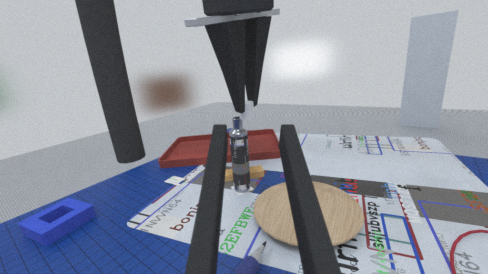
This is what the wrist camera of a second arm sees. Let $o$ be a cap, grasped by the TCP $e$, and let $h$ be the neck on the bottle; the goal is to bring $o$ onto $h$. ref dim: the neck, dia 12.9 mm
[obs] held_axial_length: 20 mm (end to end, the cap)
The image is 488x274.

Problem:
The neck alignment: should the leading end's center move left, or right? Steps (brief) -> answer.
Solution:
Leading end at (246, 118), neck at (237, 117)
Gap along the axis ≈ 2.1 mm
Pushed straight on, it lands at (246, 119)
Its miss has a component of 9.6 px right
Scale that way ≈ 0.78 px/mm
Offset = 9.6 / 0.78 = 12.3 mm
Final answer: left
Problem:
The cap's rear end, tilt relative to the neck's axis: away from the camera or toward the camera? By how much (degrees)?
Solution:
0°
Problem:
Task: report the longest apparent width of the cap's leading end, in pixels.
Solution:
14 px
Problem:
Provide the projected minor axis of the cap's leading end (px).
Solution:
4 px
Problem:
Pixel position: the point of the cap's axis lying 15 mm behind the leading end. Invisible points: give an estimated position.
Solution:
(246, 106)
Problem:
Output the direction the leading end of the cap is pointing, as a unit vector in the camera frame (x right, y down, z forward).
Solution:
[0.05, 0.93, 0.37]
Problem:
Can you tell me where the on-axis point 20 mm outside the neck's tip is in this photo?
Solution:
(236, 102)
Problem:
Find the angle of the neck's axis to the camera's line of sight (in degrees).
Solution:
74°
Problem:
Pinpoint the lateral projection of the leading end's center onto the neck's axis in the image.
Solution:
(237, 116)
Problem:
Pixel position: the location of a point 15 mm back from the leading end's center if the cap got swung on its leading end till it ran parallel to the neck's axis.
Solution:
(246, 106)
